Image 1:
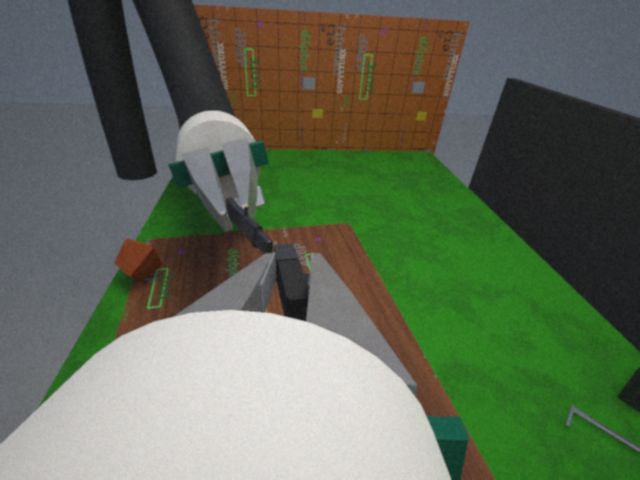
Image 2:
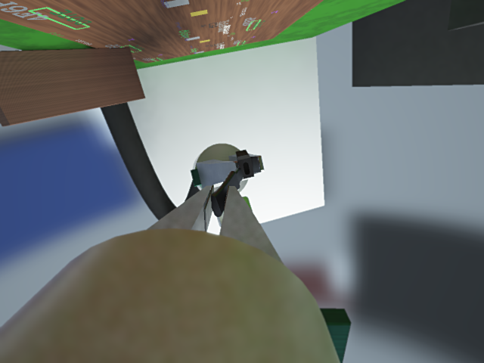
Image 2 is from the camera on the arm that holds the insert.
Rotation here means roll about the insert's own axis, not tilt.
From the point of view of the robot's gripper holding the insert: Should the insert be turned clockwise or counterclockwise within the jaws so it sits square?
clockwise
